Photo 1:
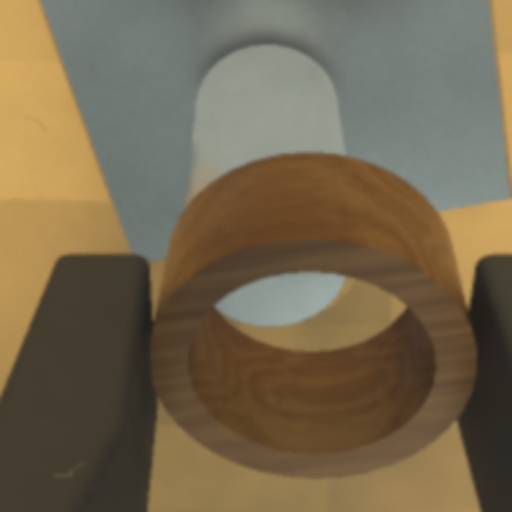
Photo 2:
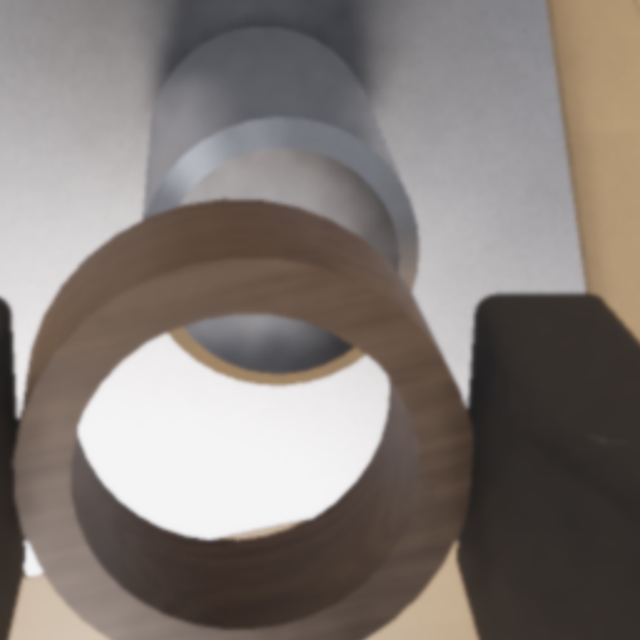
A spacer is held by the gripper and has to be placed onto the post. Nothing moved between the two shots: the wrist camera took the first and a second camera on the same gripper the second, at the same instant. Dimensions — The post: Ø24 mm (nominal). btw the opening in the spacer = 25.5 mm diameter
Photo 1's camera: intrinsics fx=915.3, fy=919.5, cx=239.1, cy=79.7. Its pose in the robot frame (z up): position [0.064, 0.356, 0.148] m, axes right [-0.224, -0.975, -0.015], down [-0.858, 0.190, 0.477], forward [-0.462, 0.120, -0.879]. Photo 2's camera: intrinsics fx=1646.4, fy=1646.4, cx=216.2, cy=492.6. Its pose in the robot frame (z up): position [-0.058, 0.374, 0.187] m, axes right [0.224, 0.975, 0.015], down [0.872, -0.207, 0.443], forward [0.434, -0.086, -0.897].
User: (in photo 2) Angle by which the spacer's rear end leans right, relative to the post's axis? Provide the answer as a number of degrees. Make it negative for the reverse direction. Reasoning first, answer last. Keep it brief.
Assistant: Leading end at [232, 399]
10 mm back along its center line: [240, 450]
If it were straight, that would be at [235, 451]
The difference has a component of 5.5 px right
At about 13.21 px/mm, that's 5.5 / 13.21 = 0.4 mm
Its rear end leans asin(0.4 / 10) = 2° that way, so its leading end points left
Answer: +2

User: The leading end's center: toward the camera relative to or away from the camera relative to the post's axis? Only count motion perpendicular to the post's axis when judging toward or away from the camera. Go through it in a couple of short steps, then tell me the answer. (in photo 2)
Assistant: Photo 2: leading end at [232, 399], post at [280, 264]
Photo 1: leading end at [309, 271], post at [270, 268]
Let g be the gap along the axis, d the offset away from photo 2's camera, and s the offset to the right in photo 2
s ≈ -5.2 mm
In photo 2 it looks 10.1 mm out along the axis: 0.32 g + 0.95 d + 0.05 s = 10.1
In photo 1 it looks 0.4 mm out along the axis: 0.64 g - 0.76 d + 0.06 s = 0.4
Solving: g = 10.0 mm, d = 7.5 mm
Answer: away

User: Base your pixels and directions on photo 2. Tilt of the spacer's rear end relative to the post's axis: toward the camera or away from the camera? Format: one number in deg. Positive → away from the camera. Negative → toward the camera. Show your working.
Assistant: Leading end at [232, 399]
10 mm back along its center line: [240, 450]
If it were straight, that would be at [235, 451]
The difference has a component of 0.1 px toward the camera
At about 11.99 px/mm, that's 0.1 / 11.99 = 0.0 mm
Its rear end leans asin(0.0 / 10) = 0° that way
Answer: 0
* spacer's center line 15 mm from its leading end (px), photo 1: [310, 368]
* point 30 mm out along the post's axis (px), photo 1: [274, 461]
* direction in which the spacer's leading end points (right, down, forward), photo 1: [0.06, -0.48, 0.87]
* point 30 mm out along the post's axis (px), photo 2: [302, 404]
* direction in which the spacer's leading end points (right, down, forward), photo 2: [-0.06, -0.44, 0.90]
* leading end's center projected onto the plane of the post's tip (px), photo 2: [229, 354]
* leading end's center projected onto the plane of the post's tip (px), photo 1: [305, 218]
